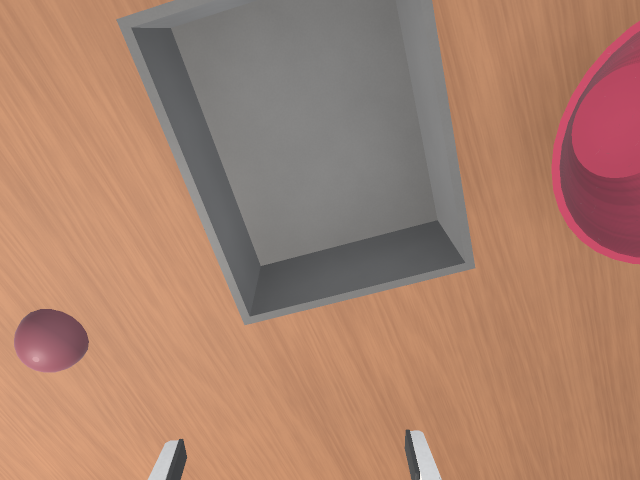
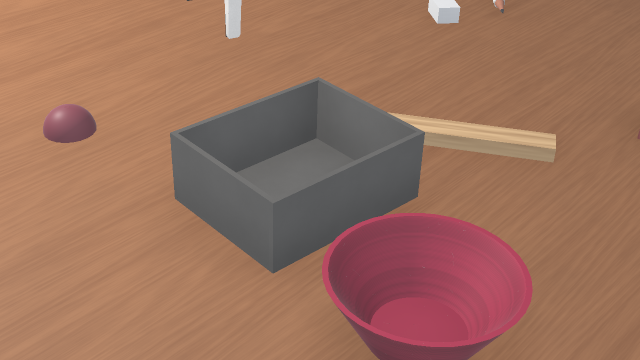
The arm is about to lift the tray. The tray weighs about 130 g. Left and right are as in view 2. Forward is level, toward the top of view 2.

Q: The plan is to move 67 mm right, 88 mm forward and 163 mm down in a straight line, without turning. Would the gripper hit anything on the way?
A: Yes.
